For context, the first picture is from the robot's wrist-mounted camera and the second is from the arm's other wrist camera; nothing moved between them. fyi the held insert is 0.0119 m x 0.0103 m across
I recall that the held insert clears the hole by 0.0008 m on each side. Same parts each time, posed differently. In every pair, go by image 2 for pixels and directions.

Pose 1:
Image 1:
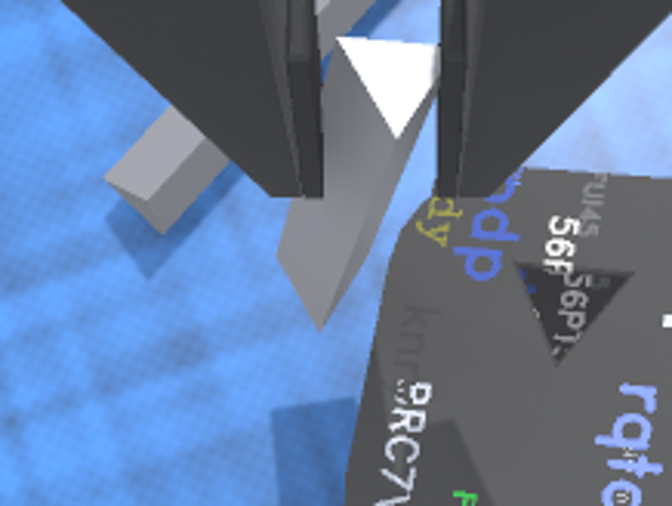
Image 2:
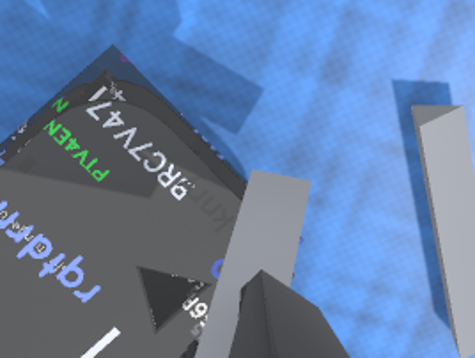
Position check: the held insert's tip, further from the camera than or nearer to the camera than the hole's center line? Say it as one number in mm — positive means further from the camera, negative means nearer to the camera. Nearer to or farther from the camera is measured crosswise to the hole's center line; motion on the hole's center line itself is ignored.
-18.8

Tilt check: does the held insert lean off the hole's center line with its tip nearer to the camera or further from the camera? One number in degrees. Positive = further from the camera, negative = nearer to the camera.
-12

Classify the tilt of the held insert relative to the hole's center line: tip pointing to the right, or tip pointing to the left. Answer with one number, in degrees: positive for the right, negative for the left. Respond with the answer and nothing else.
18

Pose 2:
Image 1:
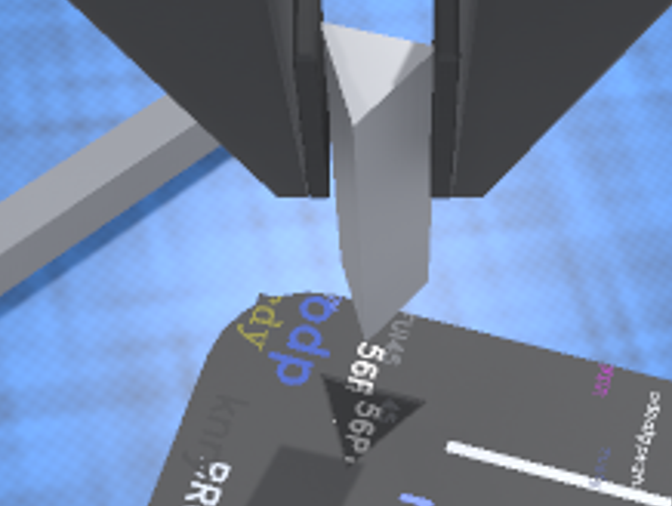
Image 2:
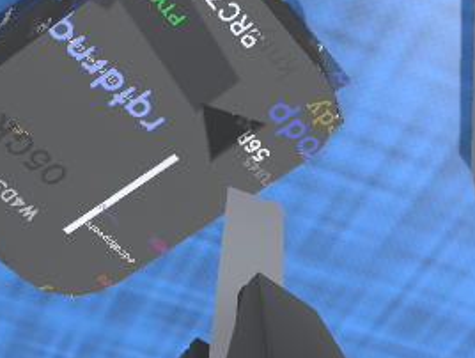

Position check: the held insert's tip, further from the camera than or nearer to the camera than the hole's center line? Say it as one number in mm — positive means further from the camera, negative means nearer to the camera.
4.1

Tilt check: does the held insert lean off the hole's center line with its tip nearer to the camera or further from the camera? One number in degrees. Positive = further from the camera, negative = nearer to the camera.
10

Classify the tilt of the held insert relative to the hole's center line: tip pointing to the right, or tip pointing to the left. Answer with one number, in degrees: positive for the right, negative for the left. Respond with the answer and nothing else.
6

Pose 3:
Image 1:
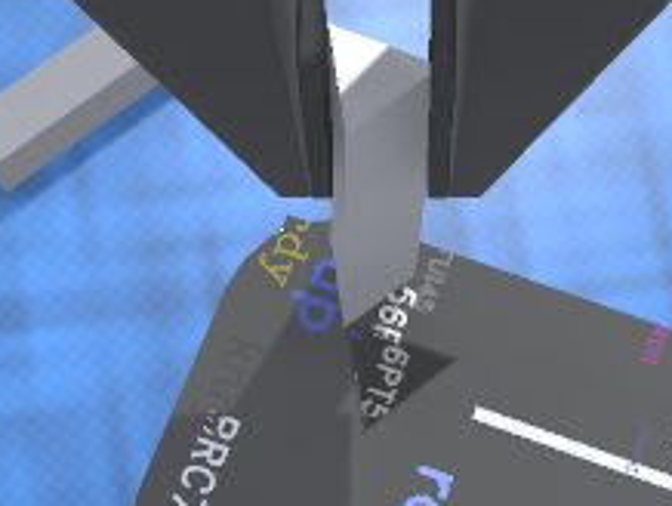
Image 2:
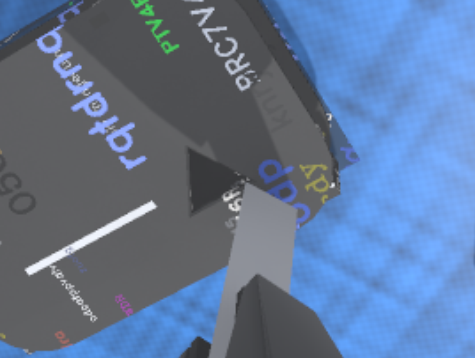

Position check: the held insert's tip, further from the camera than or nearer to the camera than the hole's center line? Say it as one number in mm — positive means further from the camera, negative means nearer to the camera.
2.7

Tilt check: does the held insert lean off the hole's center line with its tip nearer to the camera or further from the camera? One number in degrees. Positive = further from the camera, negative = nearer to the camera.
-2

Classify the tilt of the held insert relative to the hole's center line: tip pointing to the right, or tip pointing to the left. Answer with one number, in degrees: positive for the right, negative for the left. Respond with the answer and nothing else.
2

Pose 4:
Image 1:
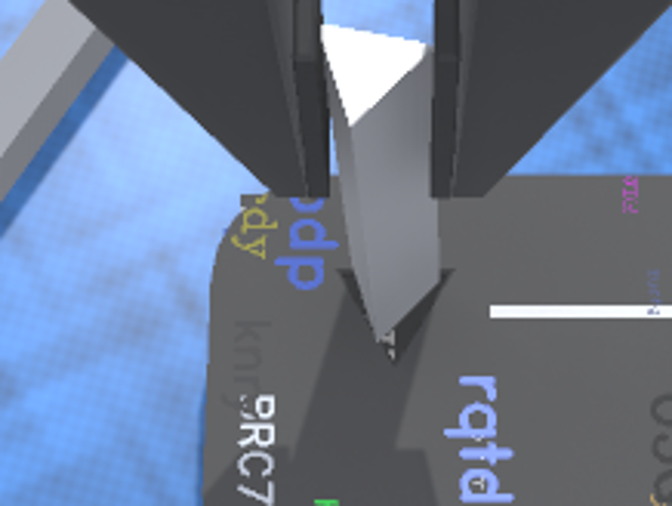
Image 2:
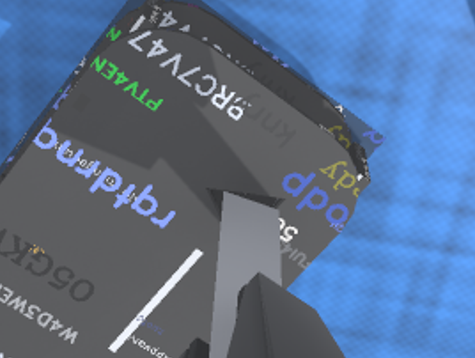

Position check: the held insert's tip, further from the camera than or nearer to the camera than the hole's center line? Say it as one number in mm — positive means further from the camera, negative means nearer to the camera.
-0.6

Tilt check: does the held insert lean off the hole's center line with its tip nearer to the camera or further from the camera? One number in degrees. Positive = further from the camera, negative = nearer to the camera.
1

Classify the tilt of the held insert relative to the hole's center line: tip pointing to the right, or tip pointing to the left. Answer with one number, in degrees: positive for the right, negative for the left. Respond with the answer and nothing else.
-1

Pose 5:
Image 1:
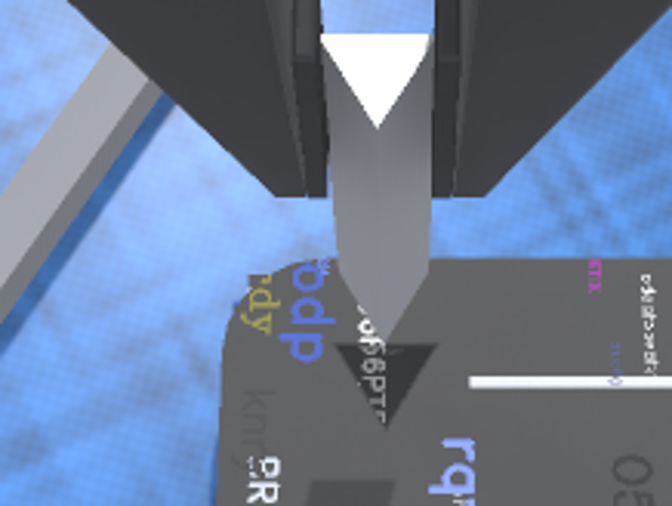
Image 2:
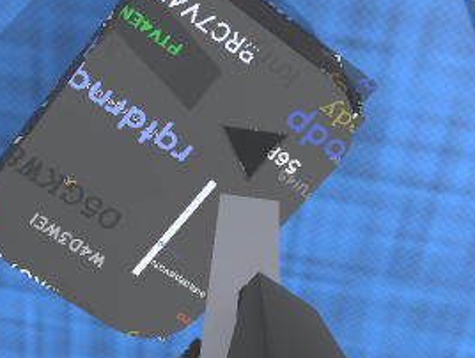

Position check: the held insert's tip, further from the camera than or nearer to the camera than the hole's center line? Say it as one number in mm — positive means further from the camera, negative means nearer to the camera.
0.0

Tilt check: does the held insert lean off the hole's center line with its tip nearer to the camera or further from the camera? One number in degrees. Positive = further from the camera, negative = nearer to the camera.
0

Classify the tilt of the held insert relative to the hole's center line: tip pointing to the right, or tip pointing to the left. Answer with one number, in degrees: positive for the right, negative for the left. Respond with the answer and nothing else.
0
